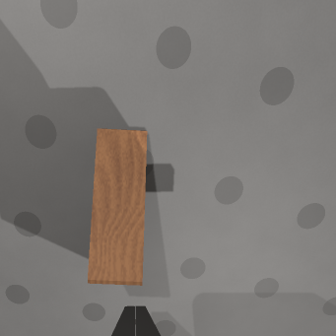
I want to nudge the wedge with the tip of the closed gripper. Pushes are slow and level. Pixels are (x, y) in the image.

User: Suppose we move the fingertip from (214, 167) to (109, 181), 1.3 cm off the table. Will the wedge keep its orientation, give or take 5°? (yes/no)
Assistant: no
